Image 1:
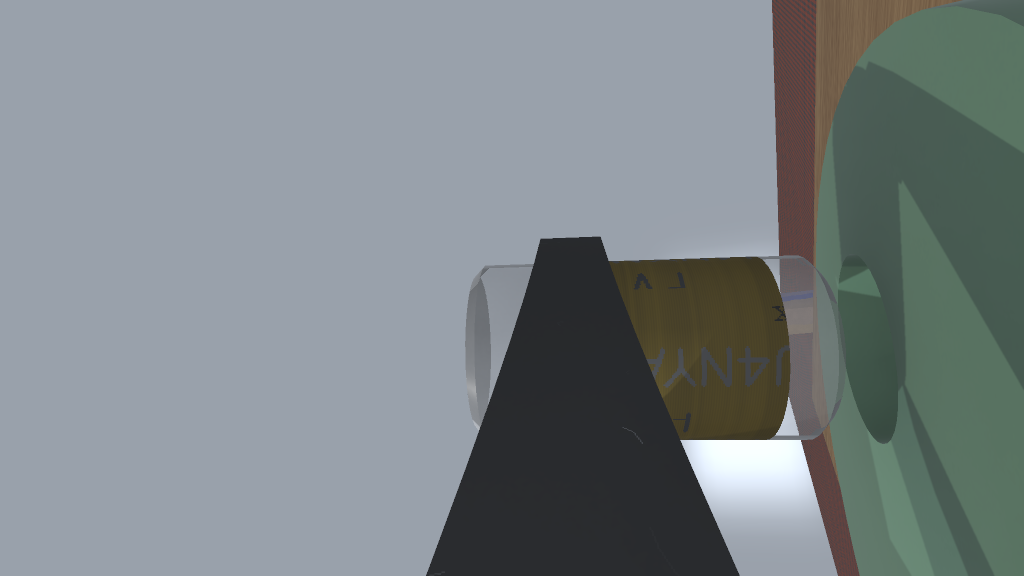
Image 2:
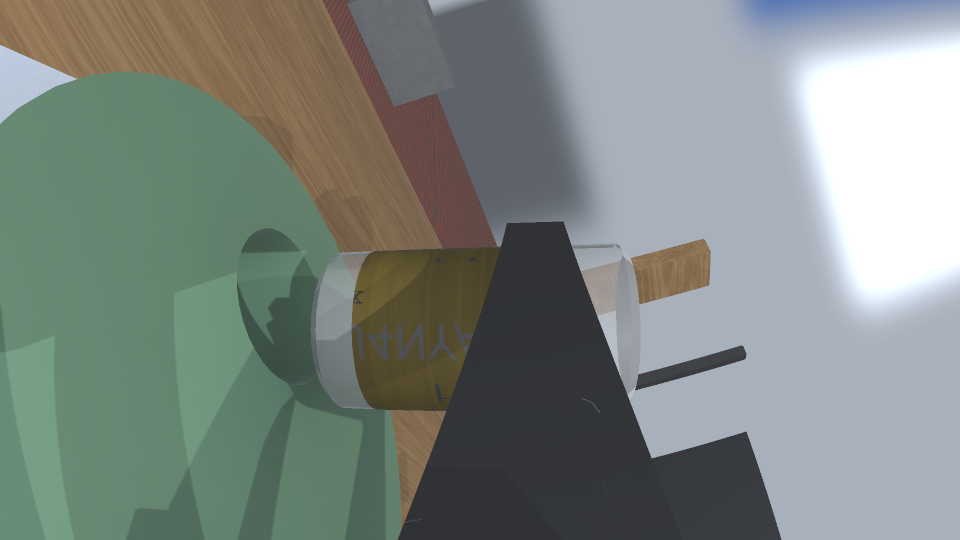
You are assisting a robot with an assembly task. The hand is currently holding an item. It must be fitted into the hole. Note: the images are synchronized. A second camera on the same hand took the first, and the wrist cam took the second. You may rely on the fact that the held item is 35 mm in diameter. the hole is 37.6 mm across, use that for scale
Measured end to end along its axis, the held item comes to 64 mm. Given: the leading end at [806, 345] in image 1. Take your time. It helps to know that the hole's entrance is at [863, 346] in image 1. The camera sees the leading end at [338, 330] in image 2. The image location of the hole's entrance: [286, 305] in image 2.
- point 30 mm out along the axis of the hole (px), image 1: [706, 358]
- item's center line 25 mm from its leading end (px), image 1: [673, 347]
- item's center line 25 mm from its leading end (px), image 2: [446, 329]
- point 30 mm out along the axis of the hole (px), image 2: [402, 273]
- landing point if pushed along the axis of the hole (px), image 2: [297, 340]
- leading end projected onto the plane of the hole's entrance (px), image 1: [874, 340]
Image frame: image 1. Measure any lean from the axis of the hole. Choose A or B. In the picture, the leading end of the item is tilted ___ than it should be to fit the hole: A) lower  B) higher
A
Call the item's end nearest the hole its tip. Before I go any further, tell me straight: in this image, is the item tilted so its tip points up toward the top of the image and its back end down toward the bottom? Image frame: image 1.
No
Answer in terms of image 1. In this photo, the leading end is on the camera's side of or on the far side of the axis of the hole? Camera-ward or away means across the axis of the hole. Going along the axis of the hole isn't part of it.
camera's side
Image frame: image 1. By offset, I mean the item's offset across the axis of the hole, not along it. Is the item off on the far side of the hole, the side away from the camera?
No
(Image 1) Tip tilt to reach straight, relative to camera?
13° toward the camera.
